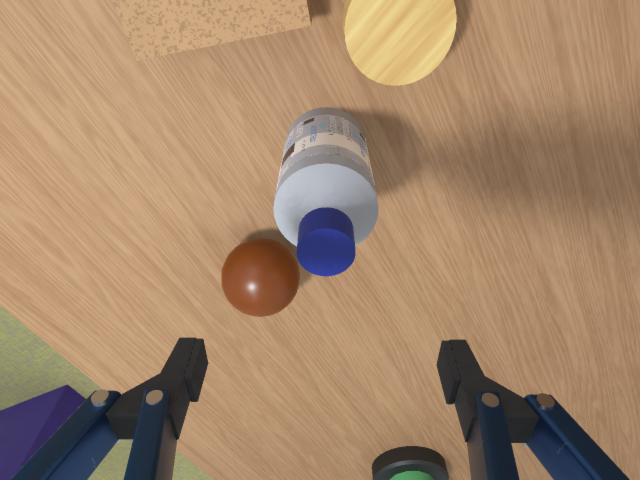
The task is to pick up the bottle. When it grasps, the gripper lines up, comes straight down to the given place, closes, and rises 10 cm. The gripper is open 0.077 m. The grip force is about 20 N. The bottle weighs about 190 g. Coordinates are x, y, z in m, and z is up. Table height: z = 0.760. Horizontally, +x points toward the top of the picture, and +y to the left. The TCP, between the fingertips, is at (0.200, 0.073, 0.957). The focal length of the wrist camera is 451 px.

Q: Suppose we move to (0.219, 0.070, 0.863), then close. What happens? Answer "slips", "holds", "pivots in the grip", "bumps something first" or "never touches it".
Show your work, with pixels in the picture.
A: Open fingertips: (249, 172) and (410, 173)
Their height above the table: 0.103 m
Way in: clear.
Between the pads: nothing. They close 0.007 m to the side of it.
Answer: never touches it

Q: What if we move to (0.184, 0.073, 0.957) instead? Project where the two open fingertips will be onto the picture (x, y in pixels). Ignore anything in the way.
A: (212, 380) and (432, 382)

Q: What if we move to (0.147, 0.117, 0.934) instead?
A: (135, 389) and (309, 391)

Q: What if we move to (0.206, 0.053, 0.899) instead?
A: (279, 236) and (458, 237)

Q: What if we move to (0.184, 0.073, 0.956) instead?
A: (213, 377) and (431, 379)

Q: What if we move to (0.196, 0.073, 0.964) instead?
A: (203, 373) and (441, 375)

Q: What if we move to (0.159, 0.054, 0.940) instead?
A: (275, 385) and (461, 387)

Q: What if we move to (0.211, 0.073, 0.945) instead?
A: (209, 300) and (436, 301)

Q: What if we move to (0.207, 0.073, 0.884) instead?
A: (239, 216) and (407, 217)
